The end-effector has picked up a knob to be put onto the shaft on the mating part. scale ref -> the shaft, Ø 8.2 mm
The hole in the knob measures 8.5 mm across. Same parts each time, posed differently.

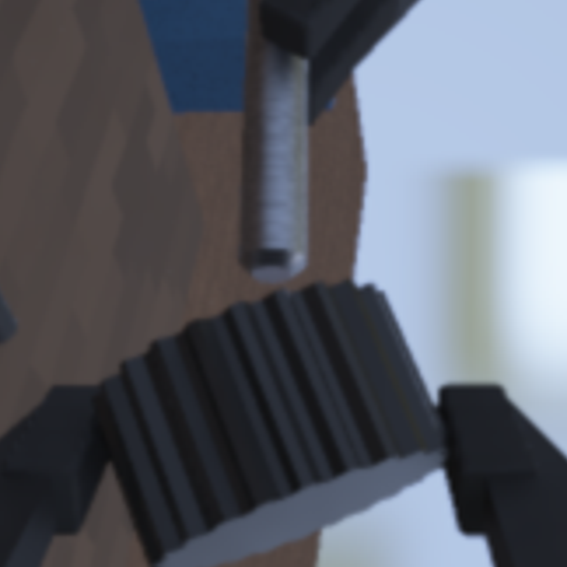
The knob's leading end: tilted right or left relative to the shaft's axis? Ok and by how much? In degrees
22 degrees left
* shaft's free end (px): (272, 274)
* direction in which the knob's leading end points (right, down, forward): [-0.37, -0.89, 0.28]

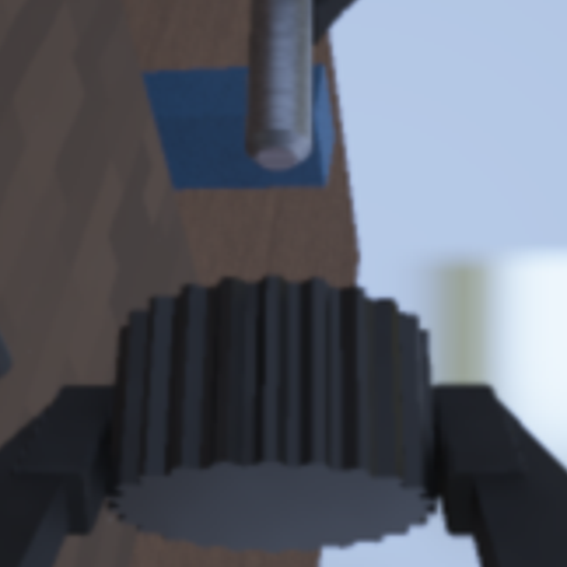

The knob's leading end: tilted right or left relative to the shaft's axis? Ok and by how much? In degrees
0 degrees
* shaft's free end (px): (277, 158)
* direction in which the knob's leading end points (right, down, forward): [-0.01, -0.91, 0.42]

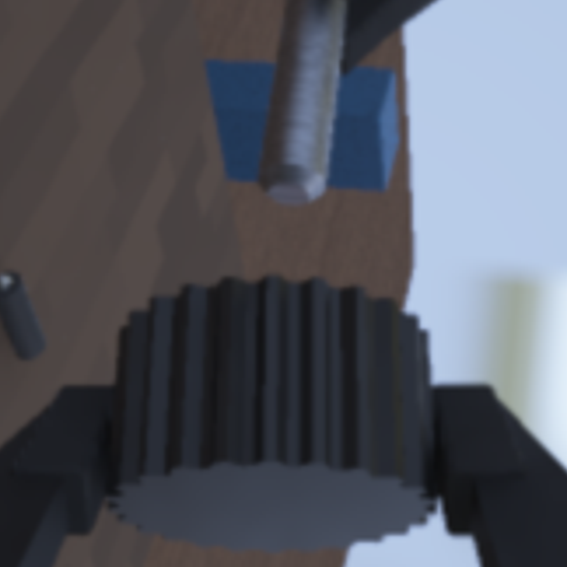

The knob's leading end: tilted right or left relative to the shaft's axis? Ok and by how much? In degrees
6 degrees left
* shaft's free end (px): (289, 194)
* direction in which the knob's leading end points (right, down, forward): [-0.01, -0.91, 0.42]

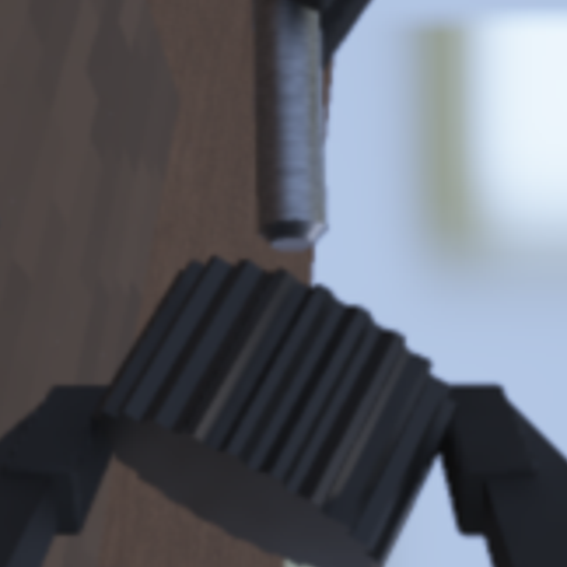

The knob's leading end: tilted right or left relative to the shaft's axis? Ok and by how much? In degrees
29 degrees right
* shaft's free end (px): (293, 244)
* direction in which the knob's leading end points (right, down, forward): [0.44, -0.81, 0.38]

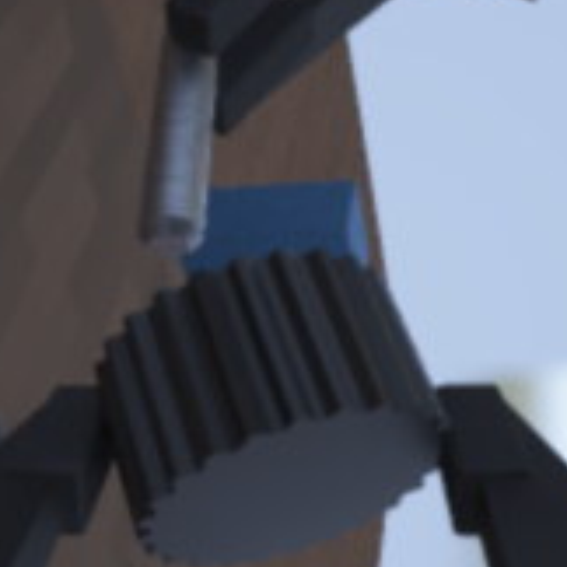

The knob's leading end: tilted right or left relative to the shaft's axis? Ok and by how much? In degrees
19 degrees left
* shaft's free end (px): (169, 245)
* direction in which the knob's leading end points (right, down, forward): [-0.33, -0.81, 0.49]

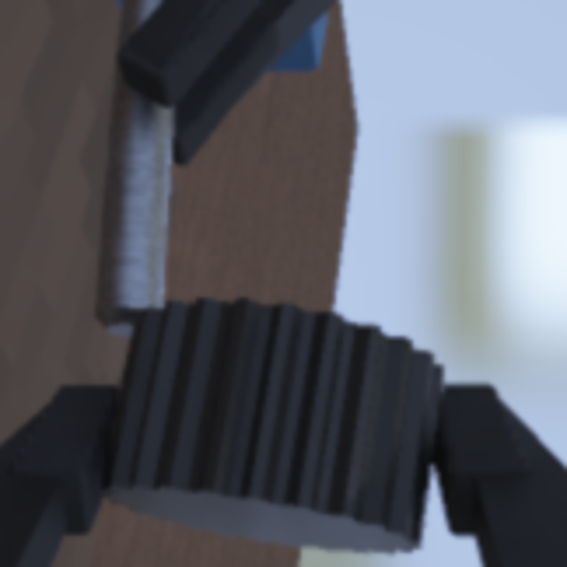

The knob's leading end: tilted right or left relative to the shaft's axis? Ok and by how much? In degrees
9 degrees right
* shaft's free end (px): (127, 331)
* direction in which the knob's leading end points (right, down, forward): [0.15, -0.94, 0.30]

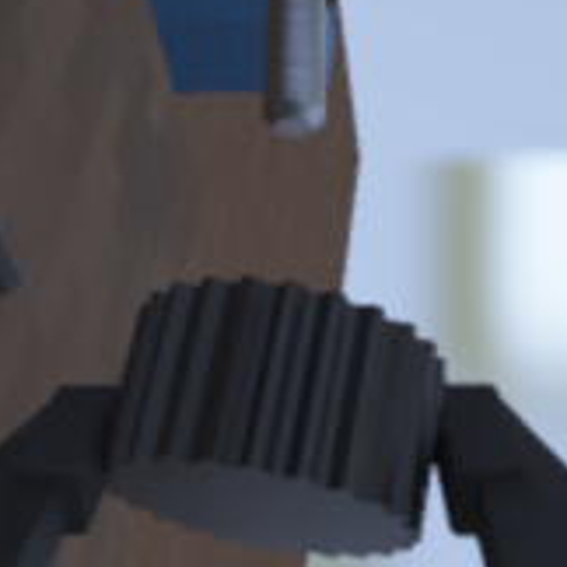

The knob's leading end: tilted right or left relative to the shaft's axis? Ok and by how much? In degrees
10 degrees right
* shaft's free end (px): (293, 127)
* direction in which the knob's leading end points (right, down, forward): [0.17, -0.90, 0.40]

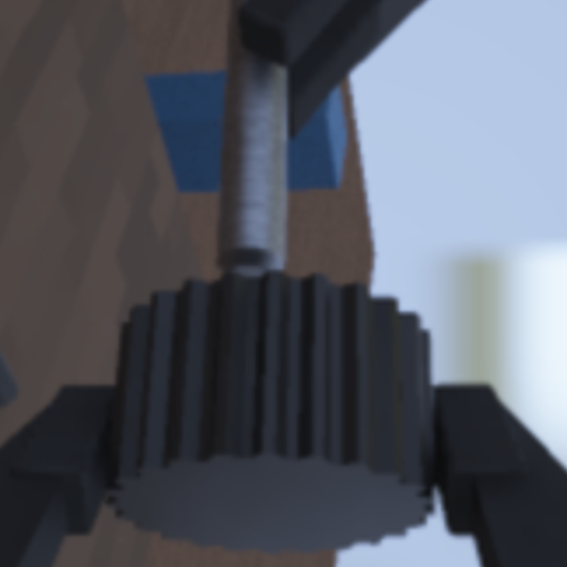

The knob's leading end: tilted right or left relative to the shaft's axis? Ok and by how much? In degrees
1 degree right
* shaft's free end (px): (249, 275)
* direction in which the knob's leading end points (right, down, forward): [0.01, -0.90, 0.45]
